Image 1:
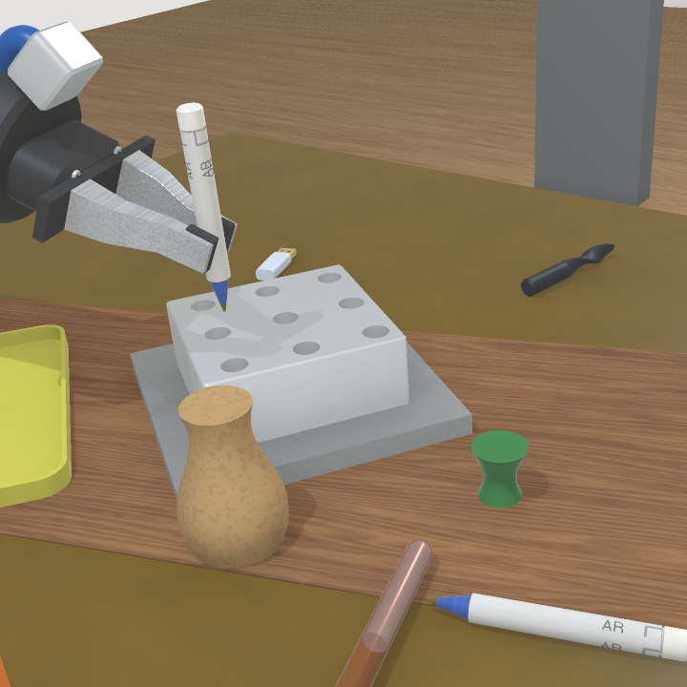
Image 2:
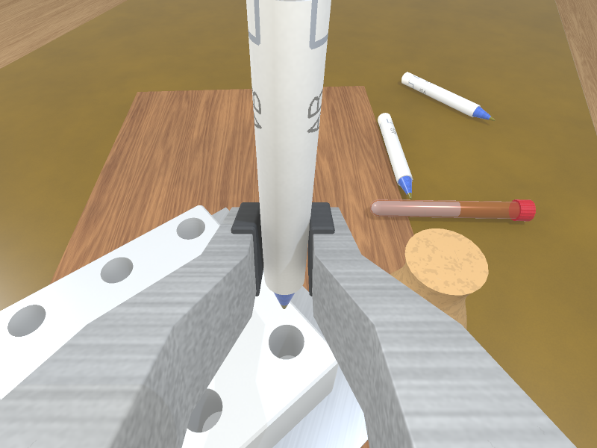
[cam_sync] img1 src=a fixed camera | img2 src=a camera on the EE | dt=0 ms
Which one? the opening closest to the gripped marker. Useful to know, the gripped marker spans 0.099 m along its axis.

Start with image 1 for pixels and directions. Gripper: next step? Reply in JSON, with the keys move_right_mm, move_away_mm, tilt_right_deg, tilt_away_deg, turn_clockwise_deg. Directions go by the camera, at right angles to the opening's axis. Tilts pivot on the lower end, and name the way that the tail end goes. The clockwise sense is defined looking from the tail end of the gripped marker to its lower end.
{"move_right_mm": 0.7, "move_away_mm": -0.4, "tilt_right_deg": 1, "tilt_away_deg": 2, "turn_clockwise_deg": 0}
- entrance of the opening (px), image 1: (234, 365)
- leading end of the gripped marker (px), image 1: (224, 311)
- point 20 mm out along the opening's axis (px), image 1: (228, 329)
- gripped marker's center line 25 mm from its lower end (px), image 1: (216, 263)
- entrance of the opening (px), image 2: (286, 341)
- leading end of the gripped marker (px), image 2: (284, 307)
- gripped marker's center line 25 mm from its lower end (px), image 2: (284, 263)
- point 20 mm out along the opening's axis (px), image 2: (284, 318)
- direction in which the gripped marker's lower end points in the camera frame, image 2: [-0.04, 0.65, 0.76]
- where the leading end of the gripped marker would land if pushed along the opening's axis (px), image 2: (286, 343)
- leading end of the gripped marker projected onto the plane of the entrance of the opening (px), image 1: (232, 364)
